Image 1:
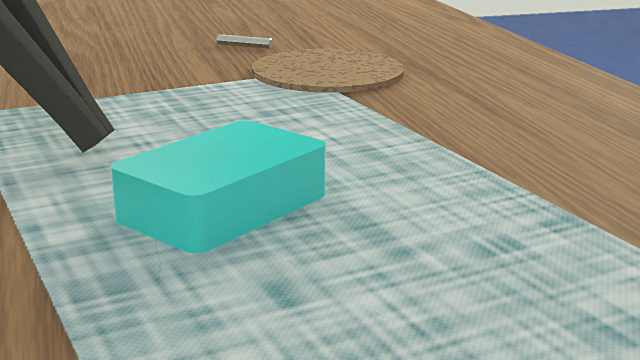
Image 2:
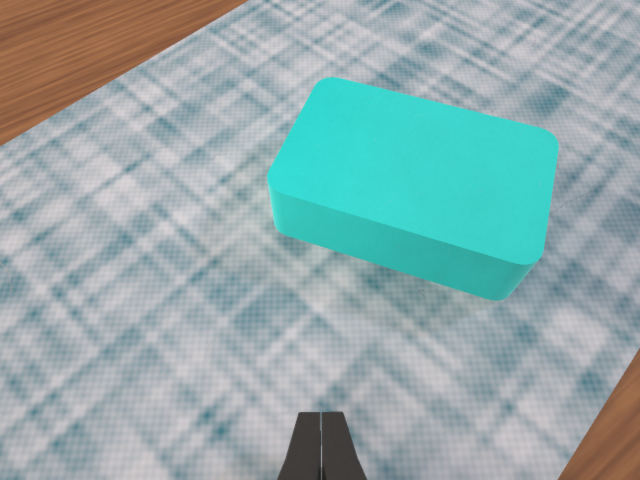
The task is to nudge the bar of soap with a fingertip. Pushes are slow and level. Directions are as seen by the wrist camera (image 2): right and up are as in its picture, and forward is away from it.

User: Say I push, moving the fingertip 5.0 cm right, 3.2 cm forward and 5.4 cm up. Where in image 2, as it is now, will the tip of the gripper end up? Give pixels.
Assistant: [478, 230]

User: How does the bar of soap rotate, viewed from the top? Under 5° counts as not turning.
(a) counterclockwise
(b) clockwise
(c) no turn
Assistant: a
